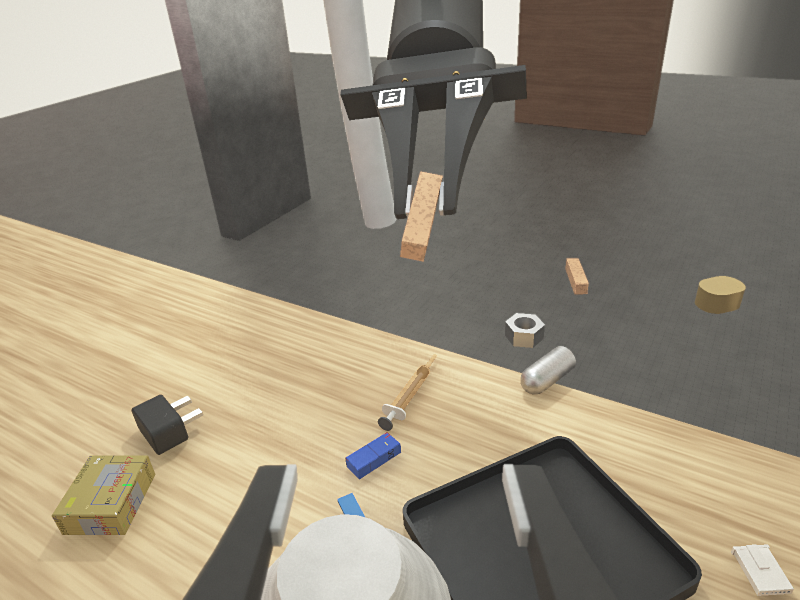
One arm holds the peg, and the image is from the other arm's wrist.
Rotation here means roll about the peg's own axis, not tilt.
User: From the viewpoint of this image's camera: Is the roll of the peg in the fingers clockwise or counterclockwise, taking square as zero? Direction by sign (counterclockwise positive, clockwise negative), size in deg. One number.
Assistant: -16
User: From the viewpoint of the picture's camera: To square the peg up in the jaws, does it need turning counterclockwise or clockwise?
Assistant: counterclockwise
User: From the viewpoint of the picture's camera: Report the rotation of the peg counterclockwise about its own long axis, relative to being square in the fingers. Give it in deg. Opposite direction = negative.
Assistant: -16
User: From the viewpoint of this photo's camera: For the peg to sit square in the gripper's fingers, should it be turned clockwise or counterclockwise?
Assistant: counterclockwise
